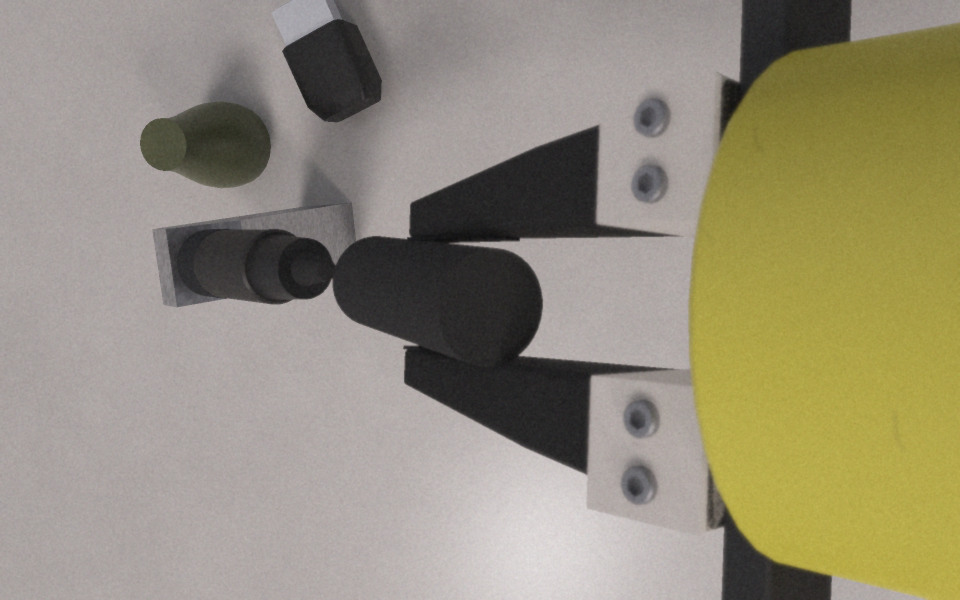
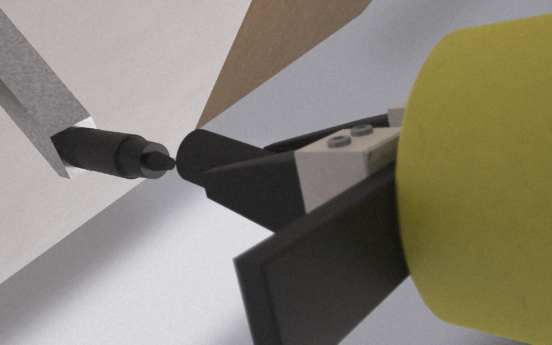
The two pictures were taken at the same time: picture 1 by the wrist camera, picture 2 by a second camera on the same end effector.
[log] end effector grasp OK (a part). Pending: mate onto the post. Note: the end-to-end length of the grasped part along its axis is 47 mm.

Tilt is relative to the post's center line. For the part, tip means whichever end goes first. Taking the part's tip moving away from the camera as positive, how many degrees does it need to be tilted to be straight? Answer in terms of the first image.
-11°
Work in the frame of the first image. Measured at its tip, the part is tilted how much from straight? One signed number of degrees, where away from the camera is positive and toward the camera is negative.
+11°
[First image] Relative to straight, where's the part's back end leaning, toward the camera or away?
It's leaning toward the camera.
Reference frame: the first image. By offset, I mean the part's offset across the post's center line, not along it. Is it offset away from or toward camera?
Away
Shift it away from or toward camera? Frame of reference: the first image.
Toward
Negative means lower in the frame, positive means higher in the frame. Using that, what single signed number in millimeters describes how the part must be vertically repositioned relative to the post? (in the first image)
+2 mm
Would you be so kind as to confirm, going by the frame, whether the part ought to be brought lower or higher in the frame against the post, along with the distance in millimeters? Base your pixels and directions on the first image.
Higher, 2 mm
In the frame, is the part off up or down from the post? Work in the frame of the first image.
down
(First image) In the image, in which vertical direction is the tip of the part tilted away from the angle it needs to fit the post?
Up
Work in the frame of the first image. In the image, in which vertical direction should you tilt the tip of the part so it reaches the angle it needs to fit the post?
Down
